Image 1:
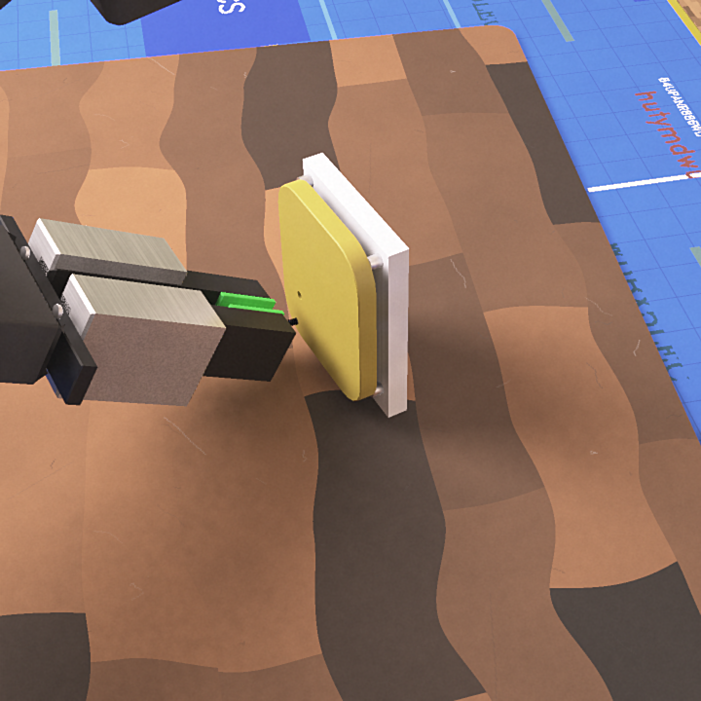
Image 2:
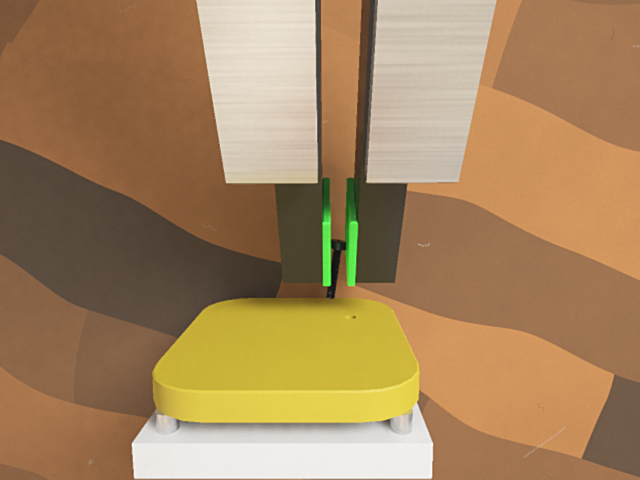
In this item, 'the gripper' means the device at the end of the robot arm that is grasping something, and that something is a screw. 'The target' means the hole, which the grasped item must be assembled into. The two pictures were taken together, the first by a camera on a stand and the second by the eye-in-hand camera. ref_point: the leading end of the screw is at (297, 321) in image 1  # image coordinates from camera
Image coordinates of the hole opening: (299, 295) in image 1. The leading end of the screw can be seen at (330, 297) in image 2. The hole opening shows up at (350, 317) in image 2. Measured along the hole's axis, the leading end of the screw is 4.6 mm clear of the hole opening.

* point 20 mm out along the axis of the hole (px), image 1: (253, 312)
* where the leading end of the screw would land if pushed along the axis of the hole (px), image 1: (307, 317)
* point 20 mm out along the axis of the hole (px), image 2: (350, 254)
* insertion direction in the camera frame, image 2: [0.00, 0.99, 0.15]
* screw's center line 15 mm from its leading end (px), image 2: (336, 253)
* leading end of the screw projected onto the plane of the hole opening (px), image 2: (330, 311)
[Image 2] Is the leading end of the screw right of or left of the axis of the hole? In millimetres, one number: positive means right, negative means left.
-6.4
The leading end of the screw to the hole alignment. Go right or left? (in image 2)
right
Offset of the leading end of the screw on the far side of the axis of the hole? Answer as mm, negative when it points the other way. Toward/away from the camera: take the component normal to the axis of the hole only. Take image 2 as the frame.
6.2
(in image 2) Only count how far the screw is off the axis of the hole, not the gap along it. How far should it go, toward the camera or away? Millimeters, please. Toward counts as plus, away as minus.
+6.2 mm
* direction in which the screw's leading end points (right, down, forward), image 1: [0.94, -0.25, 0.24]
